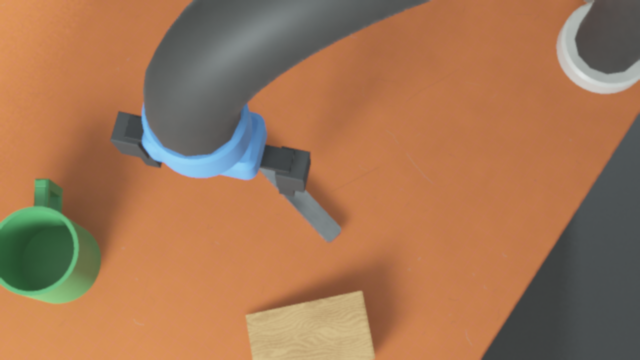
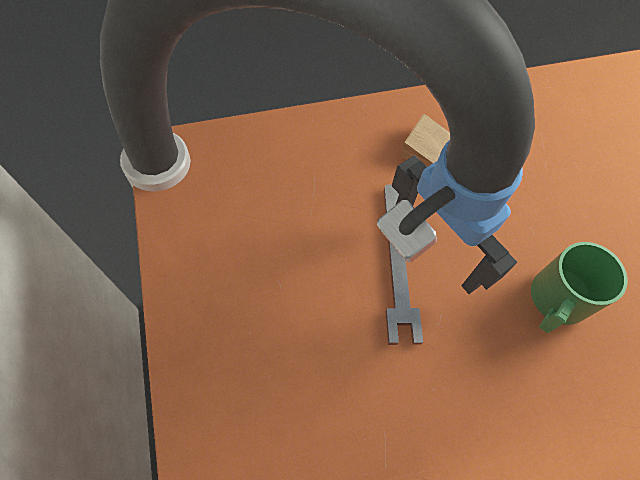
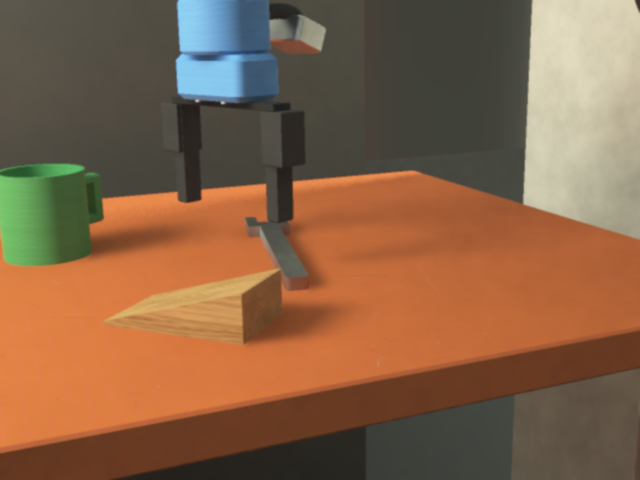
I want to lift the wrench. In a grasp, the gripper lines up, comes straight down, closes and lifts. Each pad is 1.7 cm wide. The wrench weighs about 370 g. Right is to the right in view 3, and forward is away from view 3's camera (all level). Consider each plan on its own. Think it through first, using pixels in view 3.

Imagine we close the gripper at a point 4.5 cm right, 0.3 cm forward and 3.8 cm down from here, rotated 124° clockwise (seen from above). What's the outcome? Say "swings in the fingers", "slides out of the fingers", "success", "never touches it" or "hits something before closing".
Open fingertips: (223, 255) and (345, 246)
Their height above the table: 0.4 cm
Way in: clear.
The fingers overlap it by 0.7 cm from their tips.
Width at the pads: 1.7 cm
Once gripped, the pads press on it head-on.
Weight: about 370 g
Center of mass: (277, 245), 1.5 cm horizontally from the middle of where it's gripped
The pads can hold that.
Answer: success

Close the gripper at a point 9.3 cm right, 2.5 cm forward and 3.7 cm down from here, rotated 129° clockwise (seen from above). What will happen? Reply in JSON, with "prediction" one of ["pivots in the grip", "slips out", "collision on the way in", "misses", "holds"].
Open fingertips: (279, 245) and (399, 240)
Their height above the table: 0.4 cm
Way in: a finger hits the wrench at (277, 237).
Answer: {"prediction": "collision on the way in"}
